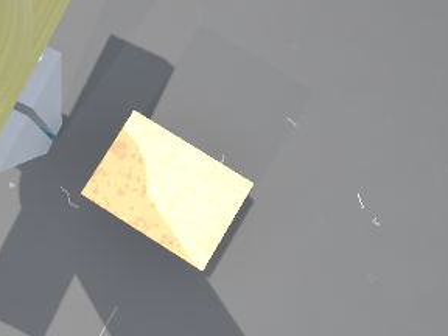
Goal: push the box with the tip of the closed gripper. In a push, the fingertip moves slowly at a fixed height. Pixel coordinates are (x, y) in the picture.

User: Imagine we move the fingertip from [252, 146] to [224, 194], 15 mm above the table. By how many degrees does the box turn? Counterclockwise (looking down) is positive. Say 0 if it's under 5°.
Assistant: -23
